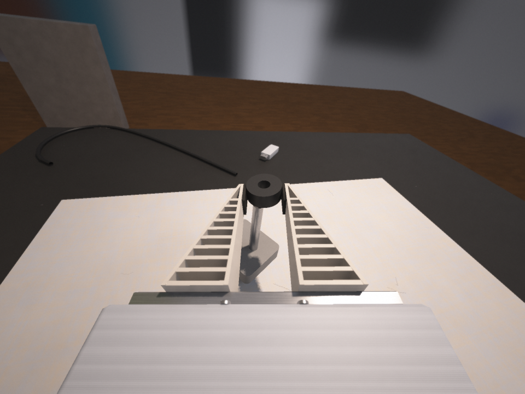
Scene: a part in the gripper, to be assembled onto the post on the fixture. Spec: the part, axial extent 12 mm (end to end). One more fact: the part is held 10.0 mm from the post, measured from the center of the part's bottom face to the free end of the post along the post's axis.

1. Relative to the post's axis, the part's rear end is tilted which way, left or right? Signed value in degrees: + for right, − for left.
-7
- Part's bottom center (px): [264, 195]
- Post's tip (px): [258, 204]
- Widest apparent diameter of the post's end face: 11 px
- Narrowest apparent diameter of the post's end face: 7 px
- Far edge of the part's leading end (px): [265, 185]
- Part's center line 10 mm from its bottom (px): [264, 186]
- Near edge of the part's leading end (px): [262, 208]
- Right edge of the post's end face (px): [263, 205]
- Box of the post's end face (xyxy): [253, 201, 263, 208]
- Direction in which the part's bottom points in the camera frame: [0.02, 0.73, 0.68]
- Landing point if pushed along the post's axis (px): [262, 205]
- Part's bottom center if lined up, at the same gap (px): [259, 195]
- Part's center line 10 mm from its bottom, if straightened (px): [265, 185]
